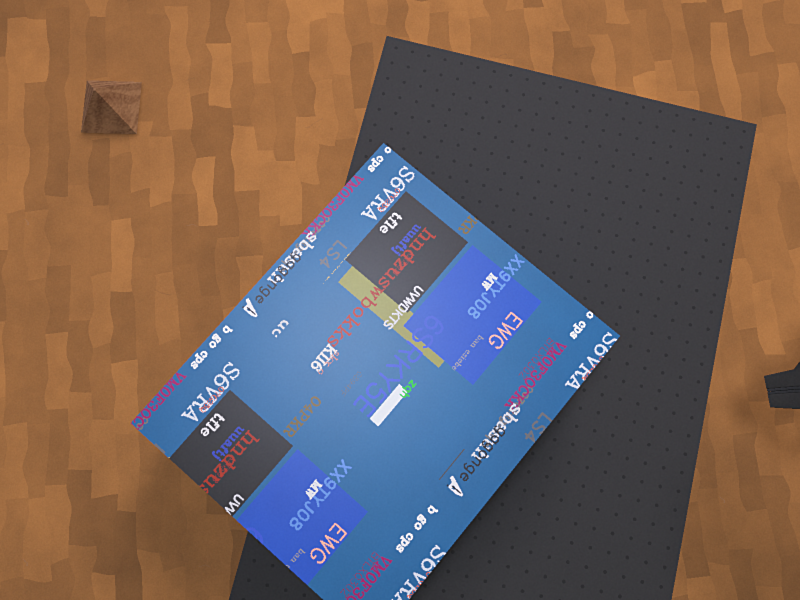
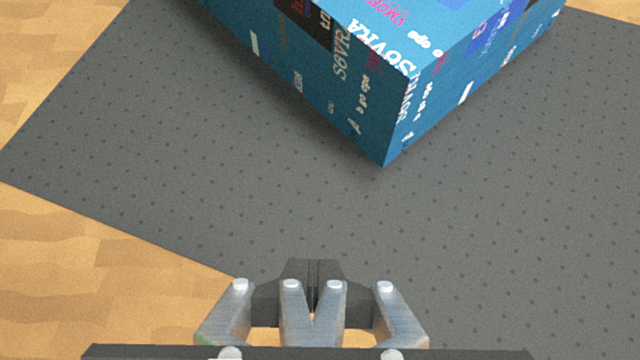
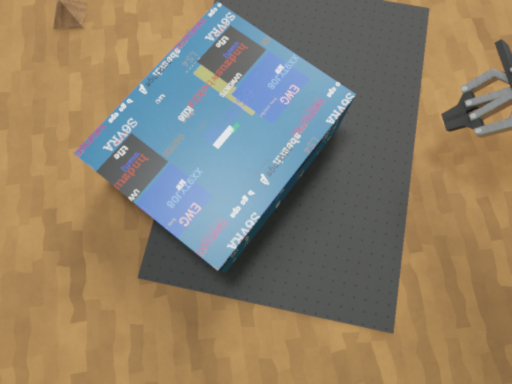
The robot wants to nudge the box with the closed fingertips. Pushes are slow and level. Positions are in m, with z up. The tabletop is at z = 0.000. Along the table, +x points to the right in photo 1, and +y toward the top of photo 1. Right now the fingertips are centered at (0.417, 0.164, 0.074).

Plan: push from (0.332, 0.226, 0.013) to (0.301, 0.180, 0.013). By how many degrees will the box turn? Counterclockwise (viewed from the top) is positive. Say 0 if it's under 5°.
-10
